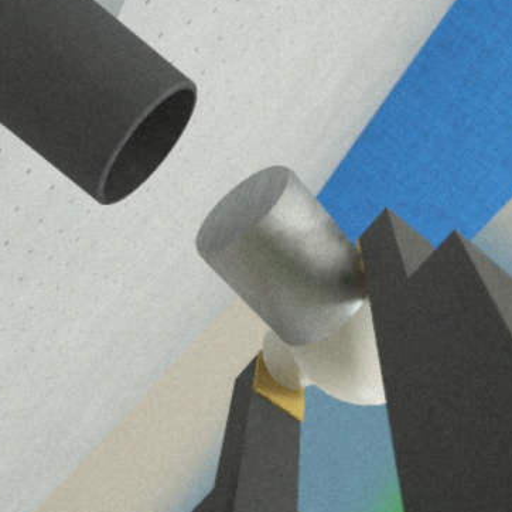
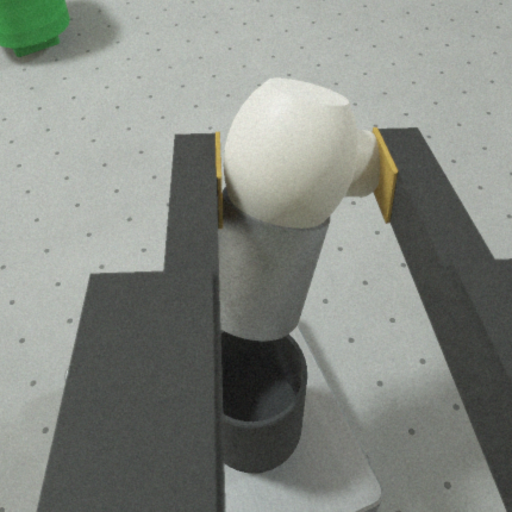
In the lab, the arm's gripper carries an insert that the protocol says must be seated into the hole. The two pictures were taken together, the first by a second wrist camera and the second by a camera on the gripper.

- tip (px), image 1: (241,207)
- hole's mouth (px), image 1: (150,146)
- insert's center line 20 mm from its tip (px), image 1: (304,279)
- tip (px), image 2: (247,309)
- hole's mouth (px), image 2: (251,370)
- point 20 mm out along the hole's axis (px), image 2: (249,328)
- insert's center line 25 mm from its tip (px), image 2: (274,210)
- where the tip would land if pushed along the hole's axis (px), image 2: (249,347)
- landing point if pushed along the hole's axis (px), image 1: (163,143)

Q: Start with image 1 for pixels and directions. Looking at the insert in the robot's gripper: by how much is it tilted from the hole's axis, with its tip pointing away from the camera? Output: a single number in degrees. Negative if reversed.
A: -29

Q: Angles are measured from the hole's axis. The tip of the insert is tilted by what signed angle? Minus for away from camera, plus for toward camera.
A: +29°

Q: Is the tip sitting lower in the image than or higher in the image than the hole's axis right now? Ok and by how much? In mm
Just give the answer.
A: 2 mm higher

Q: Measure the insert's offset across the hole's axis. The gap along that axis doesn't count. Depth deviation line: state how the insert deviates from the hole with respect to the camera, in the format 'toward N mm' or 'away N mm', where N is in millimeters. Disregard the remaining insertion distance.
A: away 5 mm

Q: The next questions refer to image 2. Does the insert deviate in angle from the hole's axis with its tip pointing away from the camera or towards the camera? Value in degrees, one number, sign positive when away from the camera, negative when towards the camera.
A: -26

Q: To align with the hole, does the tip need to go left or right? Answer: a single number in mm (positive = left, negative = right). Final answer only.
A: 0
